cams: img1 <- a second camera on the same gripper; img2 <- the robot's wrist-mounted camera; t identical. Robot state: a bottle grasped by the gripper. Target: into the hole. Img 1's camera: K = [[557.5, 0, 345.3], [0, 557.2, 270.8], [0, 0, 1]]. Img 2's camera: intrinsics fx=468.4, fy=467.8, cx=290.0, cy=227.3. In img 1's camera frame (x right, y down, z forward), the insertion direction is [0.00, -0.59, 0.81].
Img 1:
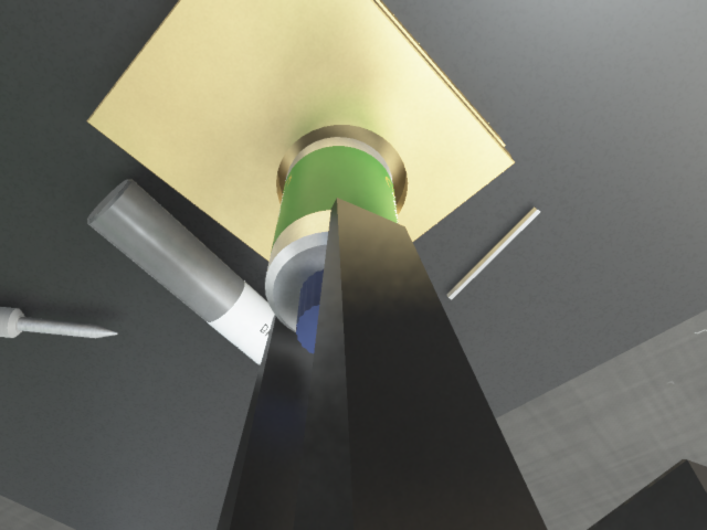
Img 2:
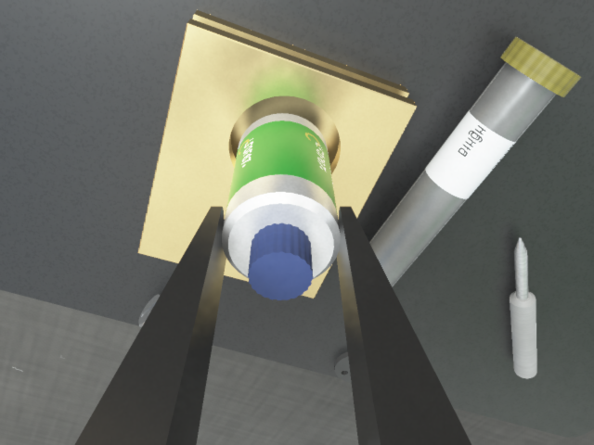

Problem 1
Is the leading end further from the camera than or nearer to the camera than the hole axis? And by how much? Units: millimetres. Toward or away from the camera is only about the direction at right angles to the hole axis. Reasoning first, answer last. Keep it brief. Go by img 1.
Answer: Img 1: leading end at (339, 184), hole at (342, 187)
Img 2: leading end at (282, 153), hole at (284, 150)
Let g be the gap along the axis, d the offset away from img 1's camera, and s the offset to the right in img 1
s ≈ -0.8 mm
In img 1 it looks -1.0 mm out along the axis: 0.46 g + 0.89 d = -1.0
In img 2 it looks 1.2 mm out along the axis: 0.45 g - 0.39 d - 0.81 s = 1.2
Solving: g = 0.2 mm, d = -1.2 mm
Answer: nearer, 1.2 mm
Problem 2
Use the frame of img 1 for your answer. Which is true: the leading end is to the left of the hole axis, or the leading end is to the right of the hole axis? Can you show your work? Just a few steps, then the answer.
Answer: Leading end at (339, 184), hole at (342, 187)
Gap along the axis ≈ 0.2 mm
Pushed straight in, it lands at (339, 184)
Its miss has a component of 2.7 px to the left
Scale that way ≈ 3.22 px/mm
Offset = 2.7 / 3.22 = 0.8 mm
Answer: left
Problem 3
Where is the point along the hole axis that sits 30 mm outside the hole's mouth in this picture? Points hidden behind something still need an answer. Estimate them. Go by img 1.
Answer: (341, 239)
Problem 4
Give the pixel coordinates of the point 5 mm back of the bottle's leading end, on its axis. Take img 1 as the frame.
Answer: (339, 192)
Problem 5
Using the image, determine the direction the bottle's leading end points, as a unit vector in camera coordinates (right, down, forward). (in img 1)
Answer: [0.01, -0.59, 0.81]
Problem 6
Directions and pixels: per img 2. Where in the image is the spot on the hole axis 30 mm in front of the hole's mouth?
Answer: (284, 193)
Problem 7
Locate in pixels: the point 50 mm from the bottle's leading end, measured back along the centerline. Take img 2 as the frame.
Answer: (281, 235)
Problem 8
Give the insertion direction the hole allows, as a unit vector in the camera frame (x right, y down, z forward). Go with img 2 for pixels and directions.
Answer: [0.00, -0.59, 0.81]
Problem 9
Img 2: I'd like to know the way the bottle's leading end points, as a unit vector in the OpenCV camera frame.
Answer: [0.00, -0.59, 0.81]
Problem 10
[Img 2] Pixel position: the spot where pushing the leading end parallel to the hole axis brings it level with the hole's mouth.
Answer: (282, 153)
